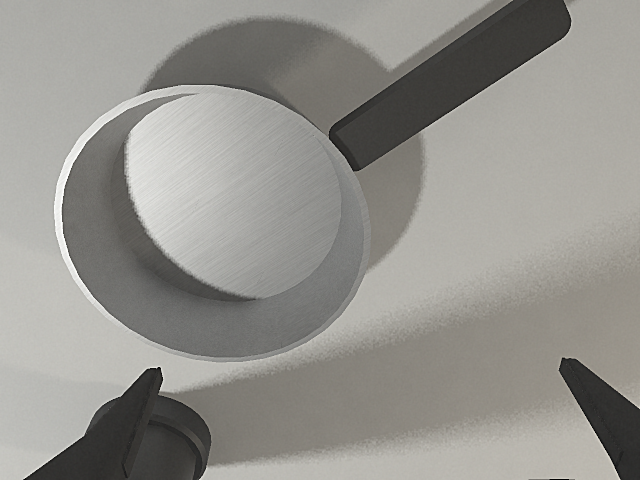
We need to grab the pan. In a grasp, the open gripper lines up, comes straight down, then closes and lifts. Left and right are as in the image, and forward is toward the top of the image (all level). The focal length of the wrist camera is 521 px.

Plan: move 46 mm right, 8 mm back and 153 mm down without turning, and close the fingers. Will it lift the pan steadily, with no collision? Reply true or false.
false

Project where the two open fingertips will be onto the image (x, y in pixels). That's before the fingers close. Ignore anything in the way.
[326, 176] and [522, 172]
